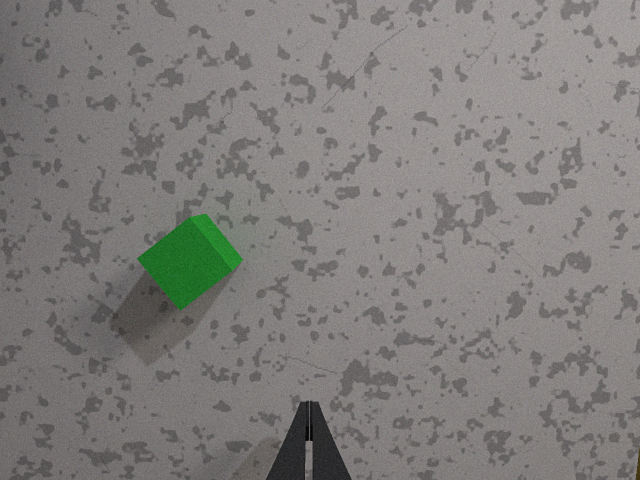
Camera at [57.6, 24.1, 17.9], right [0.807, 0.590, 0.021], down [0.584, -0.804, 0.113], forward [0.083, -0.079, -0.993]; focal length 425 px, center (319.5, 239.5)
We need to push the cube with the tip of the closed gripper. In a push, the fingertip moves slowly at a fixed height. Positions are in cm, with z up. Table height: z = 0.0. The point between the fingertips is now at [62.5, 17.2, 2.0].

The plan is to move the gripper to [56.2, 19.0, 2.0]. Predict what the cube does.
It slides along with almost no turn.

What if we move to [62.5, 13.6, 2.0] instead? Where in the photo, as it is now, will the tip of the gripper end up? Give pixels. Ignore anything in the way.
[256, 477]
